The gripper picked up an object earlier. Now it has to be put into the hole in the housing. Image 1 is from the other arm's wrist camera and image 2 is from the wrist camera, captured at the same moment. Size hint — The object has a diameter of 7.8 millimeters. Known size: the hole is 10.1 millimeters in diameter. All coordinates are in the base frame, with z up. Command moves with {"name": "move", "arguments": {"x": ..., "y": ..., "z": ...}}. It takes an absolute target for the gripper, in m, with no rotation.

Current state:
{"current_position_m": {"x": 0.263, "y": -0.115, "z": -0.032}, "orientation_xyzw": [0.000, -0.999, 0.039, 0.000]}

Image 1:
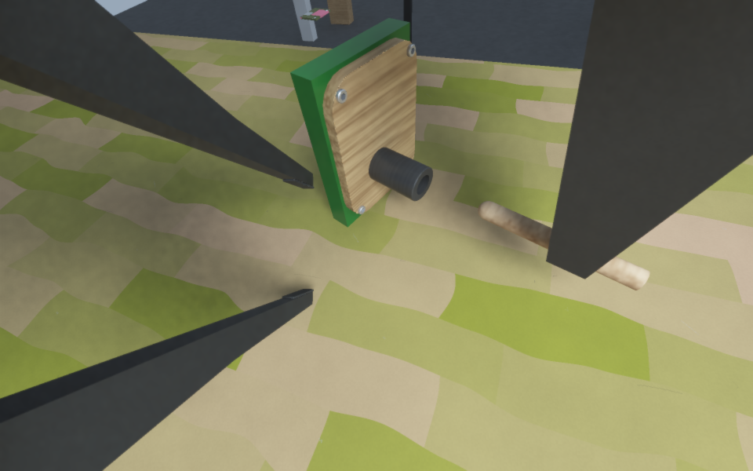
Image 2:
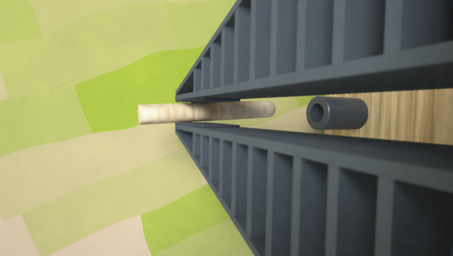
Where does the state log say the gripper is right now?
{"x": 0.263, "y": -0.115, "z": -0.032}
